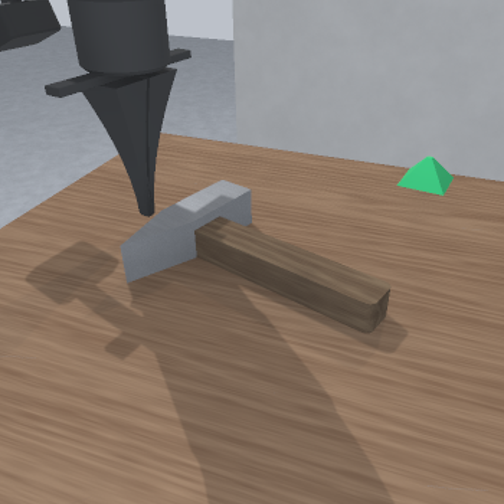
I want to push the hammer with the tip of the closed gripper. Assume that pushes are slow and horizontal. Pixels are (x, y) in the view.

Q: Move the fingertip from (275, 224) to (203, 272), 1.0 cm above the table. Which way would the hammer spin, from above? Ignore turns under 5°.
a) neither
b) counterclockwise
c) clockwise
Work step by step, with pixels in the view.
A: In the view, it goes mostly left.
The center of mass is at (203, 226). Projected to the push's height, it's at (203, 232).
The push's line passes below the center of mass.
Pushing left, below the center of mass, turns it clockwise.
Answer: c
